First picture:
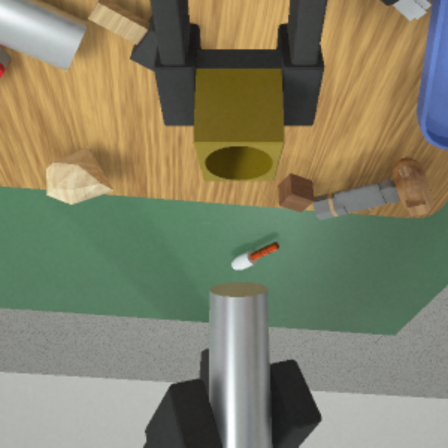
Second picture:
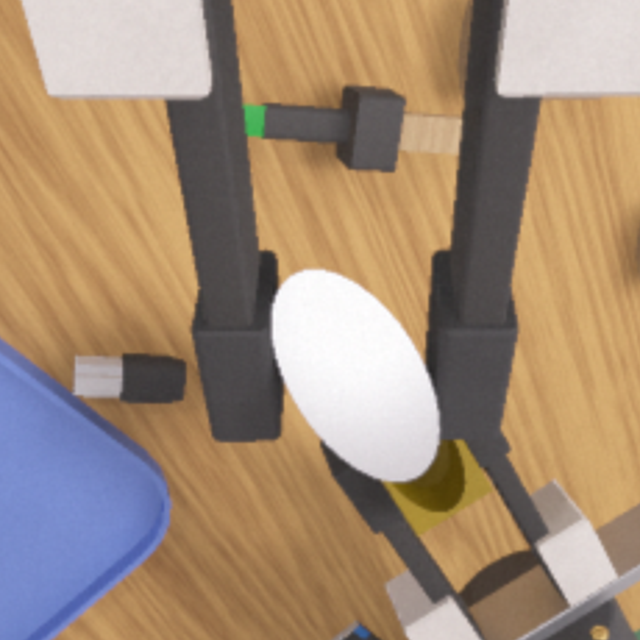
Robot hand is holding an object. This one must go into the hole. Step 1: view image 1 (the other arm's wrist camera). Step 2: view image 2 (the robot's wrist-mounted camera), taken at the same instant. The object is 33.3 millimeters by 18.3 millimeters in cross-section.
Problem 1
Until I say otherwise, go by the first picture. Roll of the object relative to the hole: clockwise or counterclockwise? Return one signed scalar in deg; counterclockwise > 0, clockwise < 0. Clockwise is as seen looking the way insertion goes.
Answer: 0
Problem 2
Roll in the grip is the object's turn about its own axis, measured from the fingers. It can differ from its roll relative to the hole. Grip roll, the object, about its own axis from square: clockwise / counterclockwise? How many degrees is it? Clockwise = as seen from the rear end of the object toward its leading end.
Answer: counterclockwise, 32 degrees
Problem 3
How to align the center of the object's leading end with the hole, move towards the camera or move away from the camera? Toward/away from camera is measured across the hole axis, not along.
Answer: towards
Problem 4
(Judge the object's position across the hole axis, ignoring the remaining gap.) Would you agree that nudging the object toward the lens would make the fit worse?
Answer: No
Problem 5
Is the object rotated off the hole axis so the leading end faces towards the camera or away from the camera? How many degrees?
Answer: towards, 9 degrees
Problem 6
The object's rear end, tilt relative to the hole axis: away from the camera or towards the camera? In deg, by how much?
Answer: away, 9 degrees
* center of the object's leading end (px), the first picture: (238, 288)
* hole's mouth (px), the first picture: (238, 165)
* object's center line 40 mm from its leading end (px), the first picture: (240, 437)
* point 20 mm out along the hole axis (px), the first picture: (238, 241)
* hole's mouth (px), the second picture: (417, 453)
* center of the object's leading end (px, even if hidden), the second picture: (355, 358)
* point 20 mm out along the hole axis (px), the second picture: (433, 480)
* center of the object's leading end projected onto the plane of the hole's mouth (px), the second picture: (343, 334)
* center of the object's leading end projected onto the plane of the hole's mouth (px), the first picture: (238, 192)
